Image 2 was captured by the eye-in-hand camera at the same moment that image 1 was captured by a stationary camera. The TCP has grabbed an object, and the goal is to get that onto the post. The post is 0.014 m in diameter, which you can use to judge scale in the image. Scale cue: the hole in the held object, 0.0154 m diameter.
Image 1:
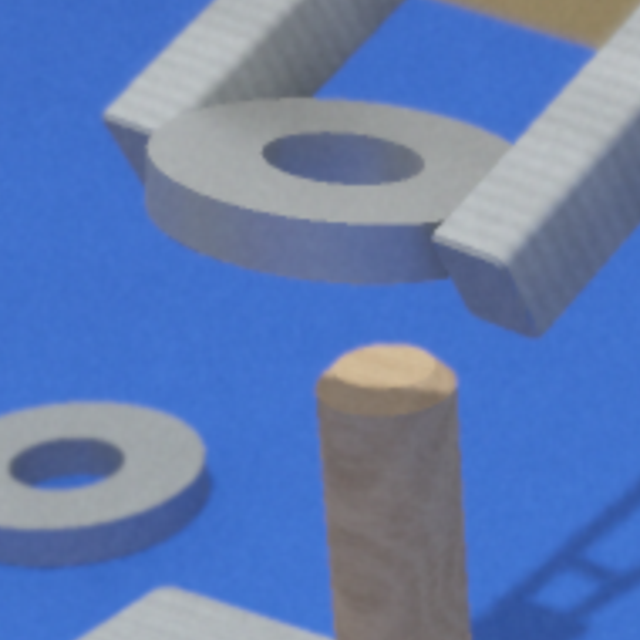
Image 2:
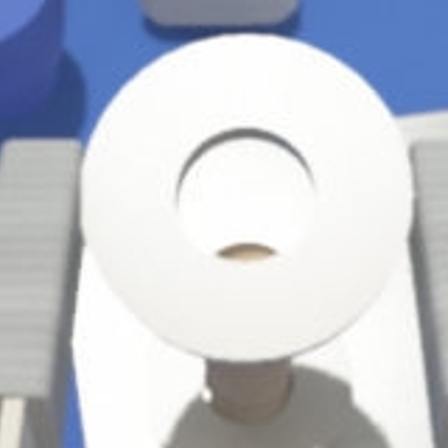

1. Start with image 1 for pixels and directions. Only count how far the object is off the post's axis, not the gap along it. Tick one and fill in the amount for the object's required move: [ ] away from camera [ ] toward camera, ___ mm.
Away from camera, 3.0 mm
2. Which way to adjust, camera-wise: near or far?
Far.
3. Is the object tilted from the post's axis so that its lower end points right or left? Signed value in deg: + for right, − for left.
-7
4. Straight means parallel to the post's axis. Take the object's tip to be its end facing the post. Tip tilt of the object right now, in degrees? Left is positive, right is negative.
+7°
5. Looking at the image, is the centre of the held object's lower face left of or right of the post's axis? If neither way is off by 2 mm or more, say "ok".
Left
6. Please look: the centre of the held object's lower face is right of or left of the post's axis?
Left
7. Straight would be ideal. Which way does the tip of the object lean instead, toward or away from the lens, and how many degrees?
Toward the lens, 4°
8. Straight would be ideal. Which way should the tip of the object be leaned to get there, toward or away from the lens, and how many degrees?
Away from the lens, 4°
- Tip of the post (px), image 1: x=385, y=366
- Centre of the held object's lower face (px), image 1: x=339, y=216
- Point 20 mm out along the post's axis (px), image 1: x=372, y=180
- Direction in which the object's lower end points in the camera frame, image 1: [-0.13, 0.91, 0.40]
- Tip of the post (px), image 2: x=247, y=287
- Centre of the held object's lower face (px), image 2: x=247, y=205
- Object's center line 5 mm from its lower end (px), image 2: x=245, y=195
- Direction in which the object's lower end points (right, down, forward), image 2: [-0.01, 0.13, 0.99]
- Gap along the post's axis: 17.6 mm
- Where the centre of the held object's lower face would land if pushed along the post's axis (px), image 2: x=247, y=253
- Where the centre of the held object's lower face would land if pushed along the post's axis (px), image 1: x=351, y=381
